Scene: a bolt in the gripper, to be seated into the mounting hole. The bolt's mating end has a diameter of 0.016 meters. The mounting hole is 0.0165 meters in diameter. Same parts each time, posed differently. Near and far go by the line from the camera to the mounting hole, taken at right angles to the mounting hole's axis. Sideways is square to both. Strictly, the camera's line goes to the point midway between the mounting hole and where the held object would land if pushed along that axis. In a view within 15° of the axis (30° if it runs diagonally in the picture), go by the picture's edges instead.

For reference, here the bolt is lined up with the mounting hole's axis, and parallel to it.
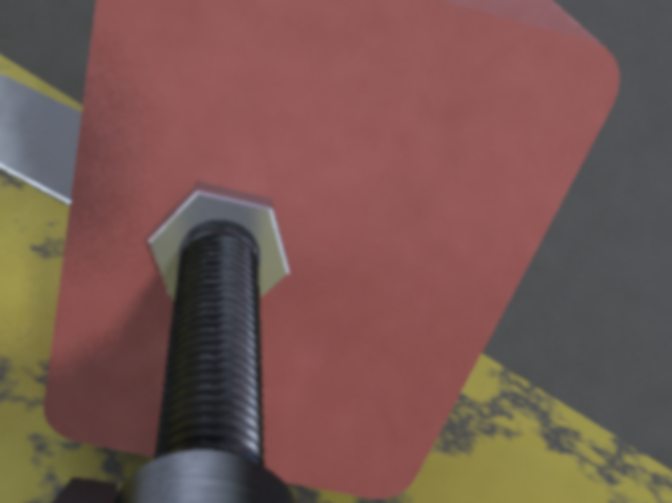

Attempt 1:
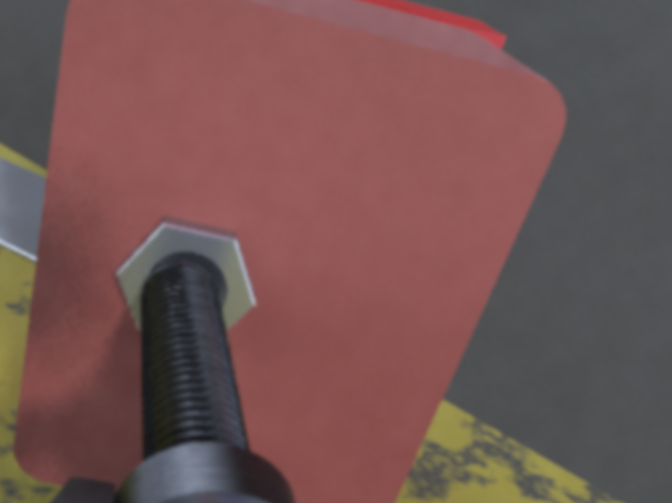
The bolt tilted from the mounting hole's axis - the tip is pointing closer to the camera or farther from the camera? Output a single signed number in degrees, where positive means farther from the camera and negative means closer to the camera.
1
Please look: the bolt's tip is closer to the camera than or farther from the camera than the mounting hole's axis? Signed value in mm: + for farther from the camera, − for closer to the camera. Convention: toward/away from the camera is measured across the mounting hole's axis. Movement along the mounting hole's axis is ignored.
1
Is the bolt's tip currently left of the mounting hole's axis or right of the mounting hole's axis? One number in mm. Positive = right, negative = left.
-1
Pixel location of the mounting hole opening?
(186, 290)
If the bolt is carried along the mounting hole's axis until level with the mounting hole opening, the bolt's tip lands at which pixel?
(179, 294)

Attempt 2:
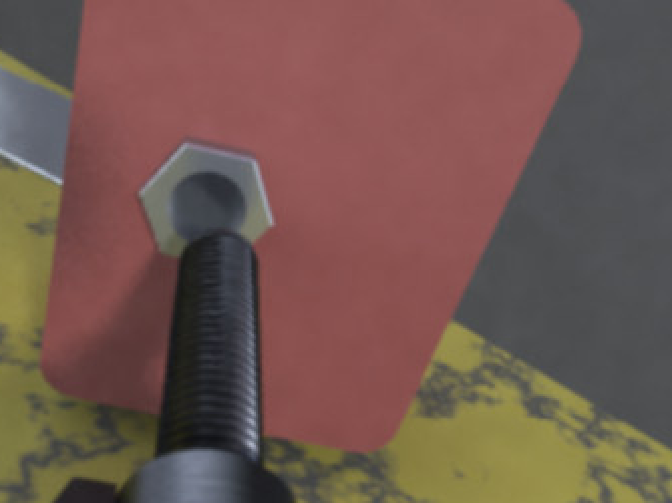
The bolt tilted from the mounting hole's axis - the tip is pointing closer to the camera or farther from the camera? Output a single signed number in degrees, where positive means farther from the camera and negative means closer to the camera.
-1
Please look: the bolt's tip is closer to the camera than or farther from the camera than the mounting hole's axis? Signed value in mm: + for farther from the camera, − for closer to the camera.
3
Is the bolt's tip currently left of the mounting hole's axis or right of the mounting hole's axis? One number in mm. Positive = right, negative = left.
3
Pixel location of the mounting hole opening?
(206, 210)
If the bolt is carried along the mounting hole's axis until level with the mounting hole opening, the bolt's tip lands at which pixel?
(220, 226)

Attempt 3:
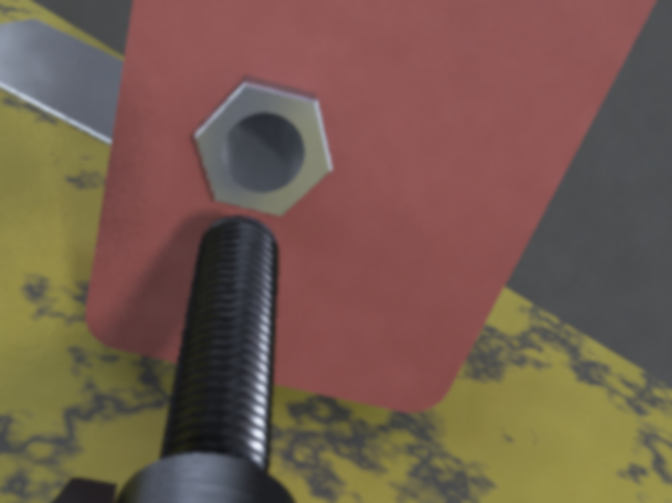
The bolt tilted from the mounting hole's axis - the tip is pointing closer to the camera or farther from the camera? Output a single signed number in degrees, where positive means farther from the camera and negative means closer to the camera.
-1
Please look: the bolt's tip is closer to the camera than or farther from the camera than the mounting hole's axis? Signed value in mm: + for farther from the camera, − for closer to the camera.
11
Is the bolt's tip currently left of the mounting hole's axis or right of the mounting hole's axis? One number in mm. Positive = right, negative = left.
-4
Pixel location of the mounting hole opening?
(263, 153)
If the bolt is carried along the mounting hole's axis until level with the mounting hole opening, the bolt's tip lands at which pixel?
(241, 206)

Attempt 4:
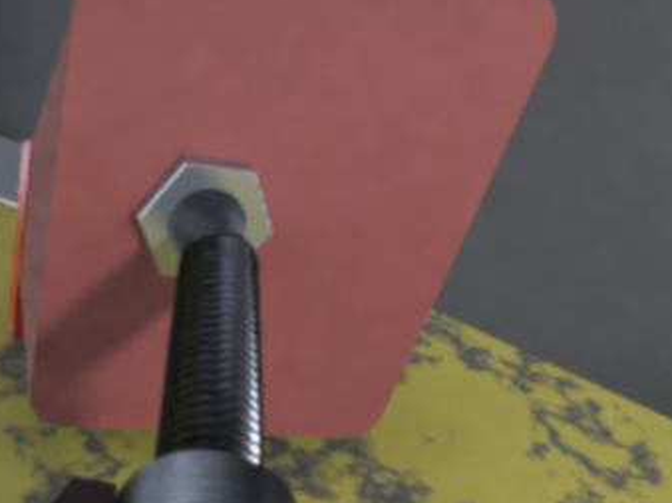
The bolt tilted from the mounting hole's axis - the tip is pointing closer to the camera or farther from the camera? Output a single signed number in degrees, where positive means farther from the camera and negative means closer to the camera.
7
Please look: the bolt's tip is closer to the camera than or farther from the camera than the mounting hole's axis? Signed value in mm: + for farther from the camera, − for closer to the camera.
2
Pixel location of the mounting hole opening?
(206, 226)
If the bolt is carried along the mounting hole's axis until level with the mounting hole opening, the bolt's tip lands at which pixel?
(208, 237)

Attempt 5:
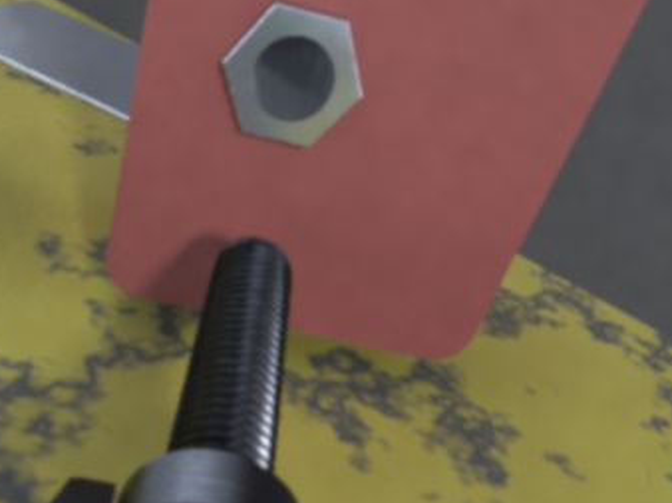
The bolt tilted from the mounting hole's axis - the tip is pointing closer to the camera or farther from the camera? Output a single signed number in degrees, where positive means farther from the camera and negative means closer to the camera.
2
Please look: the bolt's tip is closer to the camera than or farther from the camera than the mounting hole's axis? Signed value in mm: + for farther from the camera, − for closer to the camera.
28
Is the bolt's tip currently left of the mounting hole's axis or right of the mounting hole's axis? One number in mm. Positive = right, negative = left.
-10
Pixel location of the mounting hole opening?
(293, 80)
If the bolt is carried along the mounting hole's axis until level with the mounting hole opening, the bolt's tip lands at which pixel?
(252, 214)

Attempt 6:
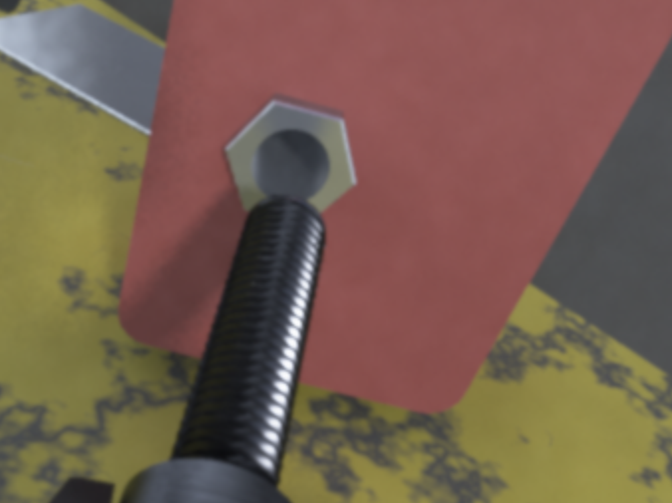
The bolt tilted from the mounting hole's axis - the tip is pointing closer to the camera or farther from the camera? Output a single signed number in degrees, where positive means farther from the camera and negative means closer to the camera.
-4
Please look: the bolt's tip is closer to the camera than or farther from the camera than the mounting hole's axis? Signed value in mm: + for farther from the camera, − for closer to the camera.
0
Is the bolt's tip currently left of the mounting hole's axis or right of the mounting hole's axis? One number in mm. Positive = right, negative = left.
0
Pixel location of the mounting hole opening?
(290, 167)
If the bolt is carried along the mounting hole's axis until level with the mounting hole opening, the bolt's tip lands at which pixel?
(290, 167)

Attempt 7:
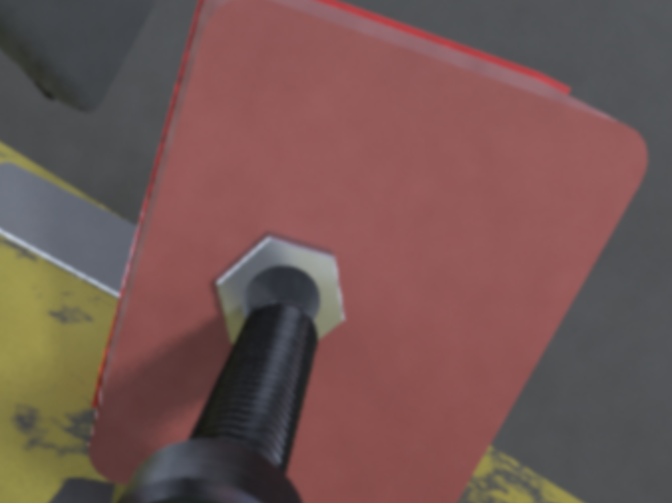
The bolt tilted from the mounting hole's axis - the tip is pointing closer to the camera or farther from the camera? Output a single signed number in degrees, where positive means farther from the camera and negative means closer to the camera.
7
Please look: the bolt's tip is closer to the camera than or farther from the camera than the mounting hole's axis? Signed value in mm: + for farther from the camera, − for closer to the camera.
3
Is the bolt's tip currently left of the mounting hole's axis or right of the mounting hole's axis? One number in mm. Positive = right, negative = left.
-2
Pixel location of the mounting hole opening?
(281, 302)
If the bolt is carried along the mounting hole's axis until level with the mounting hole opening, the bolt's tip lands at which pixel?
(276, 316)
